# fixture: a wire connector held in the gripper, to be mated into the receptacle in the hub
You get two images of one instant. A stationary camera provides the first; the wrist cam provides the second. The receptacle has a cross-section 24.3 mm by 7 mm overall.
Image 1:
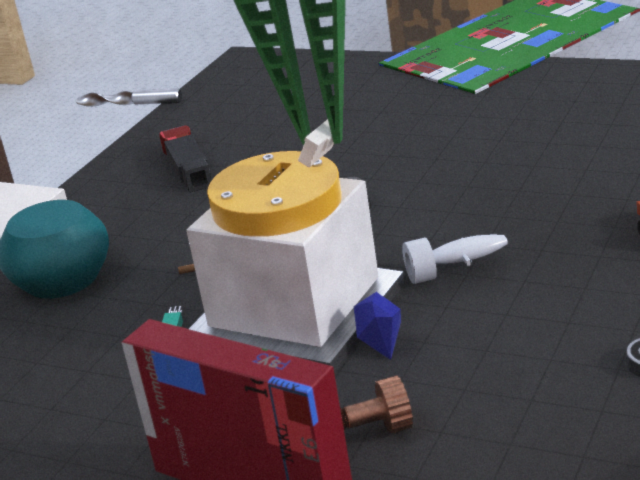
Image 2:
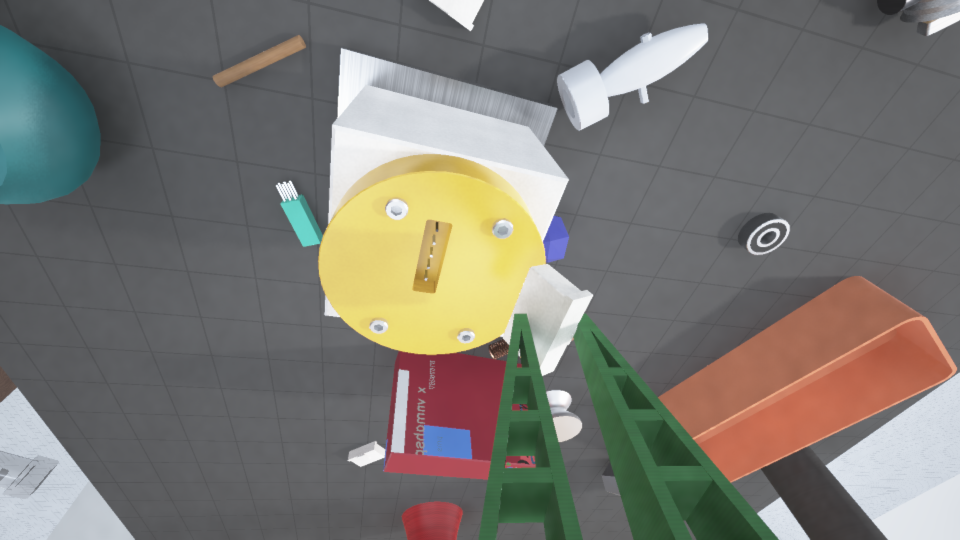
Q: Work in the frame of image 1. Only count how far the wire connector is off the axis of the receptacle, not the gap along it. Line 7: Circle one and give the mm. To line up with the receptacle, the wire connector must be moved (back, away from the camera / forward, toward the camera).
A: Back, away from the camera, 13.6 mm

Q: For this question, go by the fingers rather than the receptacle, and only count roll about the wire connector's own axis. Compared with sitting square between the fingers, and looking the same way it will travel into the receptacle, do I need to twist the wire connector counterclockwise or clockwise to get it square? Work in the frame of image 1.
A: counterclockwise

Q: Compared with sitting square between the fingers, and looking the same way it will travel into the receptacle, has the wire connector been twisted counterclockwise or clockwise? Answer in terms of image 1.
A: clockwise

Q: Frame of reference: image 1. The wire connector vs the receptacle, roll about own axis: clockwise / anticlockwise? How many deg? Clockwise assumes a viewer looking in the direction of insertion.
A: Clockwise, 1°

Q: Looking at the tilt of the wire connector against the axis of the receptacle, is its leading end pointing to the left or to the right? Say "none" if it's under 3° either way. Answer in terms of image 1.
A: Left

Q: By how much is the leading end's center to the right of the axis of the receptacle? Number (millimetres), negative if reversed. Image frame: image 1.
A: 21.0

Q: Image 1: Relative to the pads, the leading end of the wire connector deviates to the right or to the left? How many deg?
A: Left, 33°

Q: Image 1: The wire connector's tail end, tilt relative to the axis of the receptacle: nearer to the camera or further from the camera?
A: Nearer
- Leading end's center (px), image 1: (314, 154)
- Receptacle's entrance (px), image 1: (274, 173)
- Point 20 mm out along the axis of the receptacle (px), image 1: (268, 137)
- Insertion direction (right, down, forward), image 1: [0.14, 0.86, 0.49]
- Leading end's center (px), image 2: (523, 302)
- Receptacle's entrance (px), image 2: (431, 259)
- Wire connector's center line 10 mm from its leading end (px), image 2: (549, 326)
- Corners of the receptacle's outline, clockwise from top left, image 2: (426, 218), (453, 223), (435, 294), (411, 290)
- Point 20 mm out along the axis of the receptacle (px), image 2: (430, 306)
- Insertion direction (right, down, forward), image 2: [-0.10, -0.58, 0.81]
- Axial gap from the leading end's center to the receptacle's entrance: 13.2 mm
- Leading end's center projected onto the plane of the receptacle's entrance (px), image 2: (515, 272)
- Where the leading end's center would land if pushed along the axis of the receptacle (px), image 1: (318, 178)

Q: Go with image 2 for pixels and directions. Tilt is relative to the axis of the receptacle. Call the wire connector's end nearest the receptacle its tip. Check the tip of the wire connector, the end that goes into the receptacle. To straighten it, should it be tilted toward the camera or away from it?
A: Away from it
